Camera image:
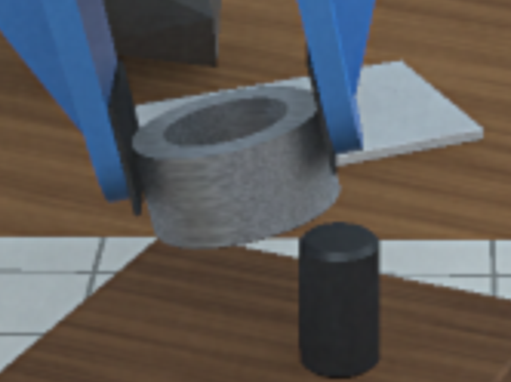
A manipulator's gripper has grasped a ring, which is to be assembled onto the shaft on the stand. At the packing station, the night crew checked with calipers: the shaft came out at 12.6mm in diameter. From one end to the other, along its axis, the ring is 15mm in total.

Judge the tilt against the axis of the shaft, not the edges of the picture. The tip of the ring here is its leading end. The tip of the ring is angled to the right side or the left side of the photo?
It is angled to the right side.
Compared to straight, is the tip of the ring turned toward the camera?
Yes
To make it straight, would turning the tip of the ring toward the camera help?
No
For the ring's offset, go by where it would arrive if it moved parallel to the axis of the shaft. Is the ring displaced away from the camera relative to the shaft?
Yes
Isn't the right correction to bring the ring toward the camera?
Yes
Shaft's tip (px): x=339, y=237
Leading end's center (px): x=247, y=210
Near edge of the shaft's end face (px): x=339, y=252
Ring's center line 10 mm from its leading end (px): x=232, y=149
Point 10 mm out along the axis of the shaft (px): x=338, y=177
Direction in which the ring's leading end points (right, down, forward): [0.19, 0.92, 0.33]
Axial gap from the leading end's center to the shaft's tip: 3.2 mm
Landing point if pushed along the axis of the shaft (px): x=247, y=229
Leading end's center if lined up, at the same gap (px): x=338, y=218
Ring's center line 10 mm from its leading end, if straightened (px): x=246, y=150
